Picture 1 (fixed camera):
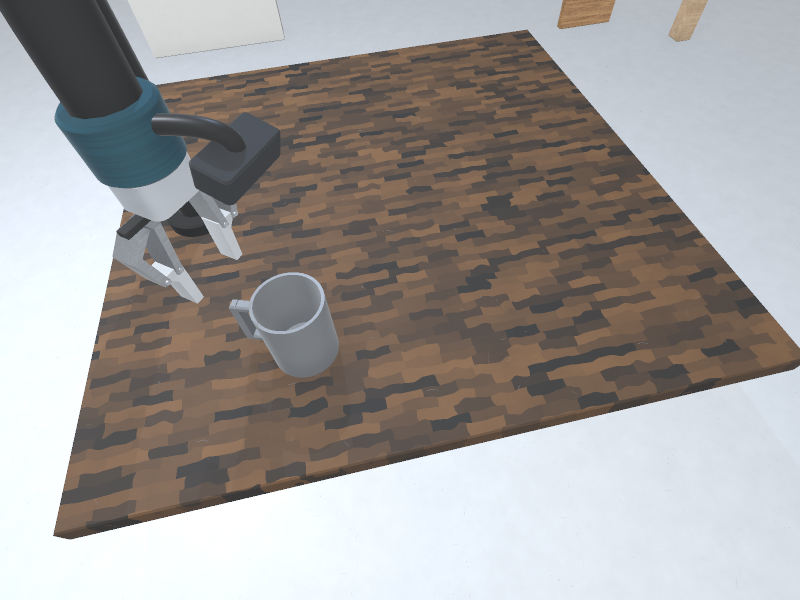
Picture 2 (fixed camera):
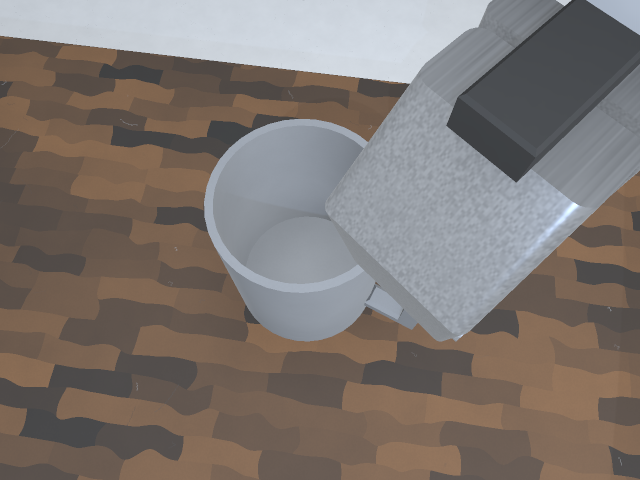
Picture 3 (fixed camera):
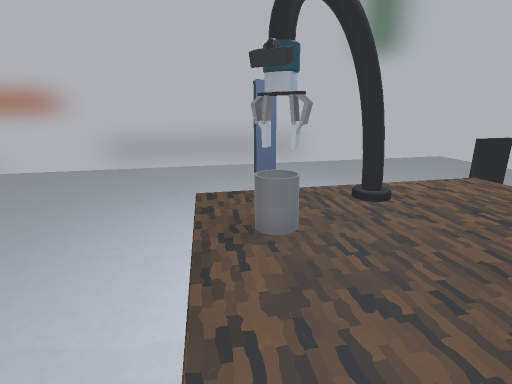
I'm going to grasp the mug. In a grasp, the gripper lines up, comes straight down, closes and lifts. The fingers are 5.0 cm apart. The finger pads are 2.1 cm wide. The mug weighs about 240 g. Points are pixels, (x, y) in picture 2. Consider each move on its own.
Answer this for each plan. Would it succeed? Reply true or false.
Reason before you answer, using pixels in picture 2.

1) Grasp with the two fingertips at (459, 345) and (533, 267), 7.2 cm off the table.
Way in: clear.
Between the pads: nothing. They close 0.9 cm to the side of it.
Answer: false

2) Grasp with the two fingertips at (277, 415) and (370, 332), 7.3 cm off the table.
Way in: clear.
Between the pads: nothing. They close 0.8 cm to the side of it.
Answer: false
